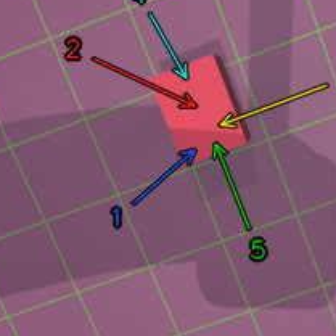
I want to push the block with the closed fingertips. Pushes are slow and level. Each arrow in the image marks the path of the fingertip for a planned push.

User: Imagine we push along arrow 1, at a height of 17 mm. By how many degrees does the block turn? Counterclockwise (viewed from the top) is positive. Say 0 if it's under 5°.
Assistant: 30
